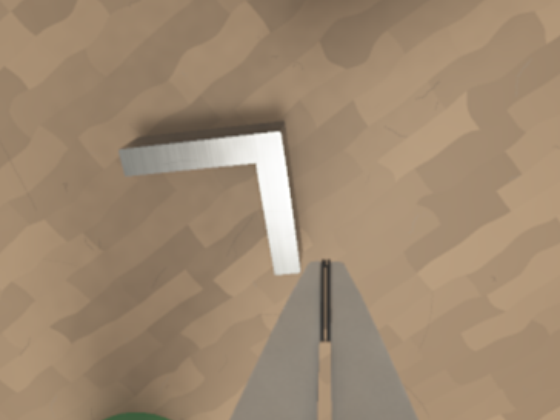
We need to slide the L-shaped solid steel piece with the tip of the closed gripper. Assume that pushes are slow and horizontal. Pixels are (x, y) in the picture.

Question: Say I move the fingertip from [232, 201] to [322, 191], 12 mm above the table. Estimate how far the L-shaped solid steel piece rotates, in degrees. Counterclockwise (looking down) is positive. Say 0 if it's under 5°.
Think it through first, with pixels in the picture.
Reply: In the picture, it goes mostly right.
The center of mass is at [240, 175].
The push's line passes below the center of mass.
Pushing right, below the center of mass, turns it counterclockwise.
Answer: 21
